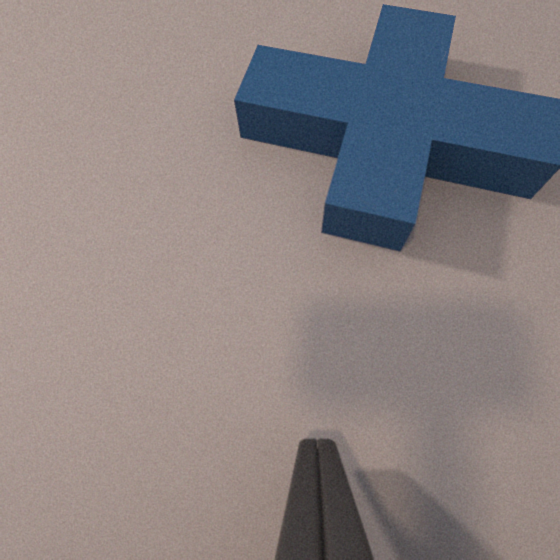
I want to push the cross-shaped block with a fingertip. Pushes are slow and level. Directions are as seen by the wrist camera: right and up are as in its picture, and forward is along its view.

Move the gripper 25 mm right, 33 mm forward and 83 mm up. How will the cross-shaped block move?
It slides along with almost no turn.
